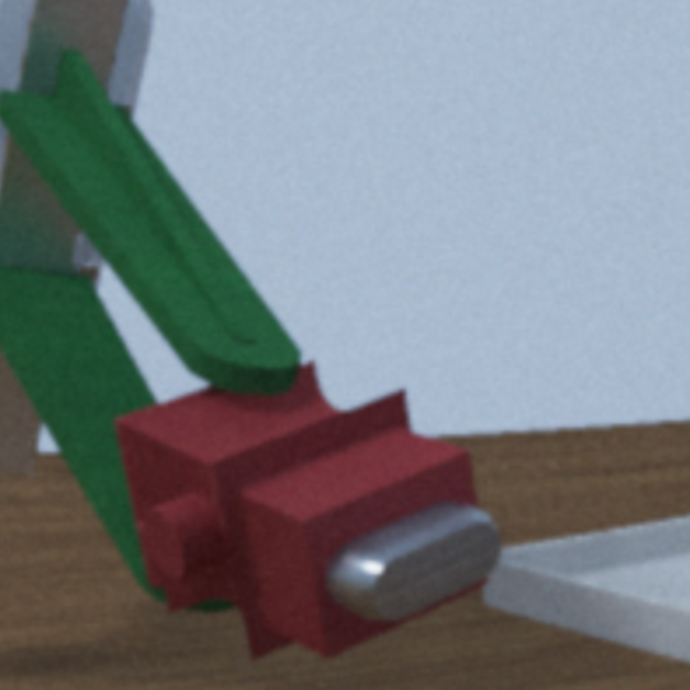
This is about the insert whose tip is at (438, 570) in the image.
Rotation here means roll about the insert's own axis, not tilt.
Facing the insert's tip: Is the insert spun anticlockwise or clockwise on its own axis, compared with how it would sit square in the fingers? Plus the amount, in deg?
anticlockwise, 17 deg
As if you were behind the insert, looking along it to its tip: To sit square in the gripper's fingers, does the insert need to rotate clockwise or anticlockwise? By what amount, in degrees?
anticlockwise, 17 deg
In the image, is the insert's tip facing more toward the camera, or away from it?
toward
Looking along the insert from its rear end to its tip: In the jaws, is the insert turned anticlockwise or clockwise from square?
clockwise
